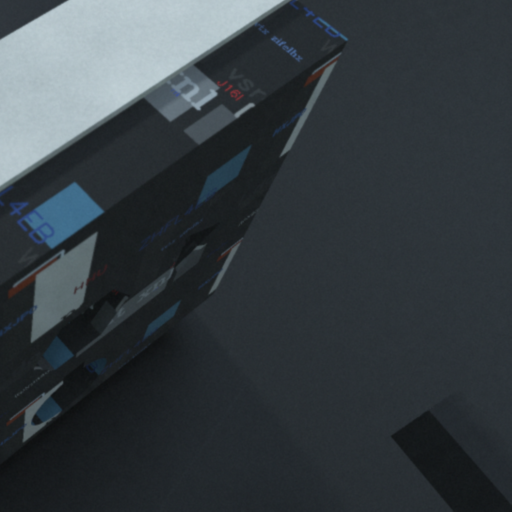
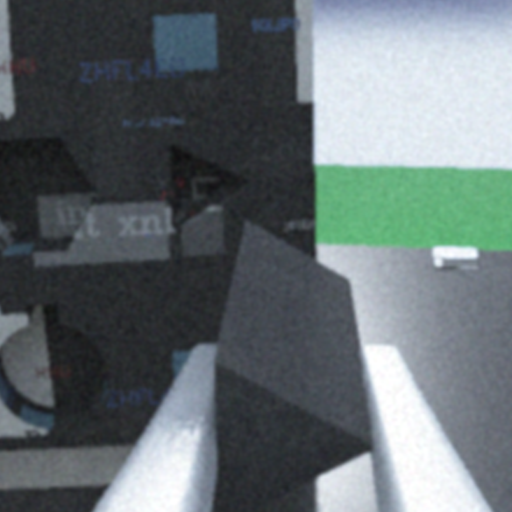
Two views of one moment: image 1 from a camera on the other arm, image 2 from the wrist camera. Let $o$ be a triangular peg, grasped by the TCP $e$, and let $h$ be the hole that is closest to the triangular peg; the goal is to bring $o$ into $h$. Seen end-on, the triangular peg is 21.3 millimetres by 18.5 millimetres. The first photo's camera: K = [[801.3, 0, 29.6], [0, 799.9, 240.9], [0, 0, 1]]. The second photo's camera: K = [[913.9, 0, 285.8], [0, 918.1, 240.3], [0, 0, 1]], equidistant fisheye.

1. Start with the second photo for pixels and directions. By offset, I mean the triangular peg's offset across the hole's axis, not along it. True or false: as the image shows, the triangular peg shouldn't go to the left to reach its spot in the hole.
False
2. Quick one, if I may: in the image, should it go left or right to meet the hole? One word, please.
left
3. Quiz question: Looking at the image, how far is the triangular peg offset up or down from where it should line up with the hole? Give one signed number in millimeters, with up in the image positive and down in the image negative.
-1.5 mm
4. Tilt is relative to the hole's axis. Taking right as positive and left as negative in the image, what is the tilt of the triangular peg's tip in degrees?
8°
